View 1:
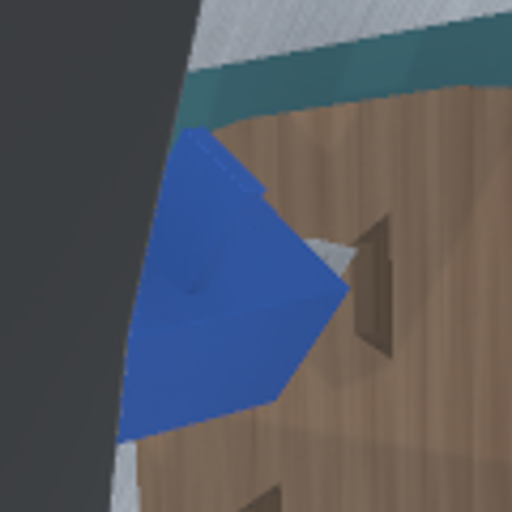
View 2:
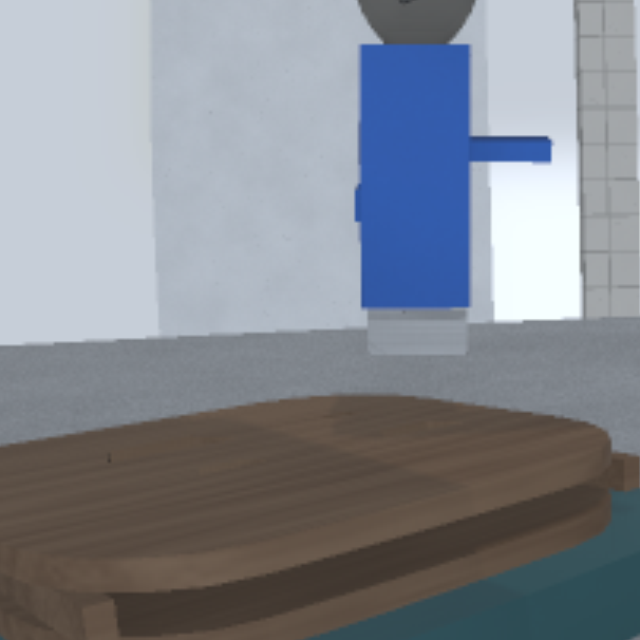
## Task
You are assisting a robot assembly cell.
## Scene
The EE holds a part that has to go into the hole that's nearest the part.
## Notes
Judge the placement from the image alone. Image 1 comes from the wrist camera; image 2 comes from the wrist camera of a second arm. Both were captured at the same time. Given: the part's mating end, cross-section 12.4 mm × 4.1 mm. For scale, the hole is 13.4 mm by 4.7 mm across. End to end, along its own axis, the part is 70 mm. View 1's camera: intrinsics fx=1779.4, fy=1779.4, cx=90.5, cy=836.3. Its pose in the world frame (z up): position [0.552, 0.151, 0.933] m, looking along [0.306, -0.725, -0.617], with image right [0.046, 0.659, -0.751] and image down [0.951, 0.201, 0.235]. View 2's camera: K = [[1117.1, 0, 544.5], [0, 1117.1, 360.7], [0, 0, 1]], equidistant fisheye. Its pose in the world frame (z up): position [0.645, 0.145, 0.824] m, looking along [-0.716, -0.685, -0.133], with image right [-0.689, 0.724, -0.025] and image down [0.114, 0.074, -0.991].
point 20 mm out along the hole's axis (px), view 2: (408, 271)
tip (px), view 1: (308, 288)
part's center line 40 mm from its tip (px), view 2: (416, 29)
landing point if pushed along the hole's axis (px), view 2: (421, 428)
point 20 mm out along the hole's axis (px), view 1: (223, 297)

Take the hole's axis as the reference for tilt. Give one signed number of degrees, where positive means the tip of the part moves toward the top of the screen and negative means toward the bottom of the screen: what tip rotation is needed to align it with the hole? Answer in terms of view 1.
-5

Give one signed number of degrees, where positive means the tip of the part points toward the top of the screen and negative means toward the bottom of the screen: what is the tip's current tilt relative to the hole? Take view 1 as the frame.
5

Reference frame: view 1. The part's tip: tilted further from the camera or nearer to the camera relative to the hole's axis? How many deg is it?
further, 7 deg

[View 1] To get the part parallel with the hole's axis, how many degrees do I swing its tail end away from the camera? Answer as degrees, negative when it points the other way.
+7
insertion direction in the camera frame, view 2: [0.02, 0.99, 0.13]

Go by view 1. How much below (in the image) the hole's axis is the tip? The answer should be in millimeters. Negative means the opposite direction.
0
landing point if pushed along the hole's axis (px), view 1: (380, 283)

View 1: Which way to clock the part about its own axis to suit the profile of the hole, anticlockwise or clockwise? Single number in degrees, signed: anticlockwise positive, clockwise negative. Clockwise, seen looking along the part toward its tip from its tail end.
+43
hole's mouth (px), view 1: (372, 287)
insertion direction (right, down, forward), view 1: [0.75, -0.23, 0.62]
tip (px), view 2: (418, 350)
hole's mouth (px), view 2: (414, 427)

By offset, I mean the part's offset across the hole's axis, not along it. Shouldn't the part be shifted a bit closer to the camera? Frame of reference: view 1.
No

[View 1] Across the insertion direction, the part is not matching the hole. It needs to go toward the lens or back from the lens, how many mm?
Back from the lens, 1 mm.
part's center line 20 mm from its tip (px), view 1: (171, 317)
